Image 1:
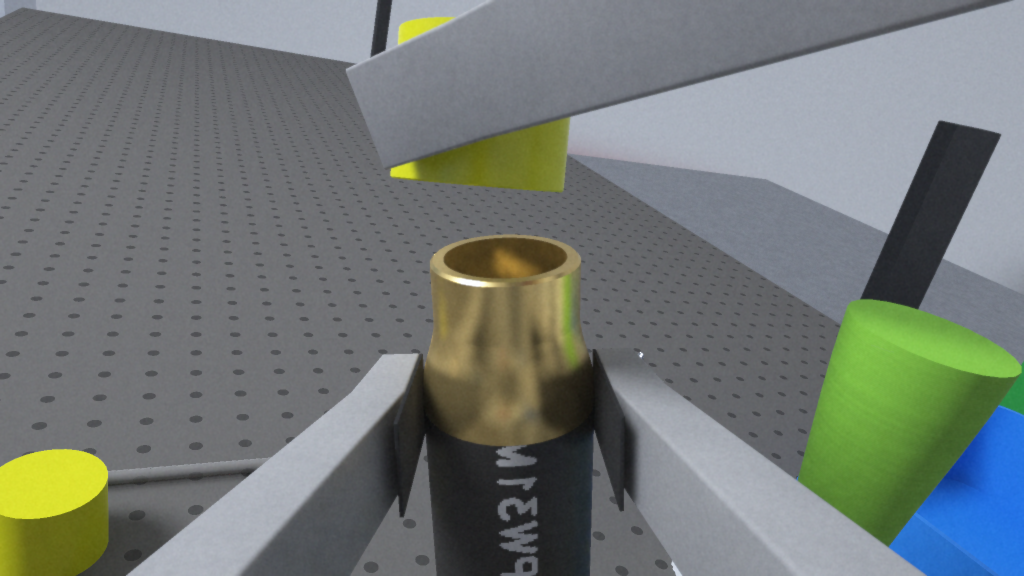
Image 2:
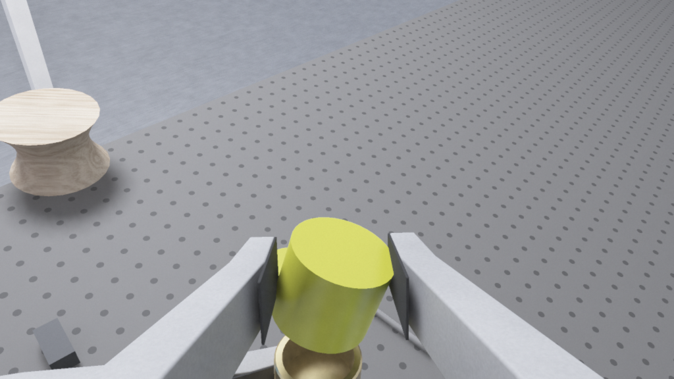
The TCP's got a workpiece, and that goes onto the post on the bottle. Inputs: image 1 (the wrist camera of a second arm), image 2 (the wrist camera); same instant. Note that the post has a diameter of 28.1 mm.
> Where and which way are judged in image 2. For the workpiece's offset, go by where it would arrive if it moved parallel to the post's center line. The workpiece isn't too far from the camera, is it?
Yes, it is.
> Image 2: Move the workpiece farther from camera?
No
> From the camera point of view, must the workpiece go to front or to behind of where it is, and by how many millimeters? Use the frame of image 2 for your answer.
To front, 5.4 mm
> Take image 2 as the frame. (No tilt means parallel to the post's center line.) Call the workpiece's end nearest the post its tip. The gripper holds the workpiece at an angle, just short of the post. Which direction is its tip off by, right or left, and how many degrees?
Left, 14 degrees
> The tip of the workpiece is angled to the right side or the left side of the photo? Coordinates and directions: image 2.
It is angled to the left side.
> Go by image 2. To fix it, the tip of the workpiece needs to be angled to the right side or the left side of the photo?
It needs to be angled to the right side.
